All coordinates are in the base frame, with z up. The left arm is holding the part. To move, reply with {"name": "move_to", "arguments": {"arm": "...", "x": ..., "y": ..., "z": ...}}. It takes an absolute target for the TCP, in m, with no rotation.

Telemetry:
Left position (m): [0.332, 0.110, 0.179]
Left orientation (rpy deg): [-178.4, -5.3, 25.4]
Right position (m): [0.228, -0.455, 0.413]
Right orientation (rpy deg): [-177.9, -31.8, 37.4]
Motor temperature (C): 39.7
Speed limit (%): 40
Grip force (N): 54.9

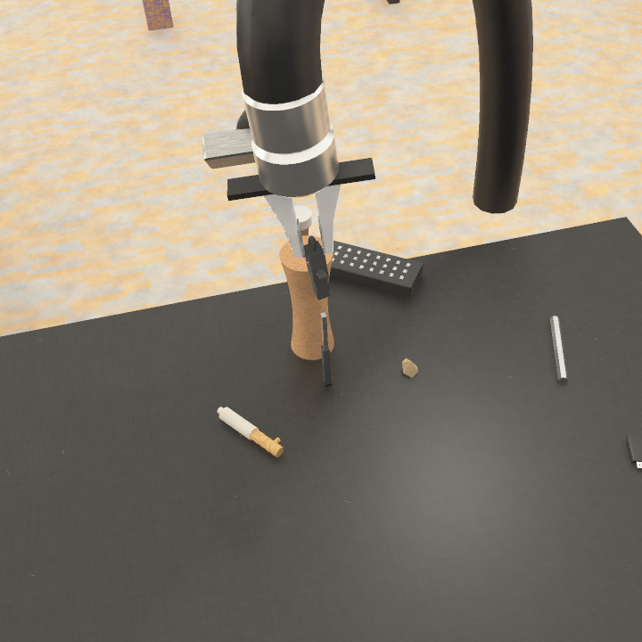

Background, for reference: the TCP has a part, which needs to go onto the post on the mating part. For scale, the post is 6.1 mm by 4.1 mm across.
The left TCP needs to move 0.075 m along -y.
{"name": "move_to", "arguments": {"arm": "left", "x": 0.332, "y": 0.035, "z": 0.179}}
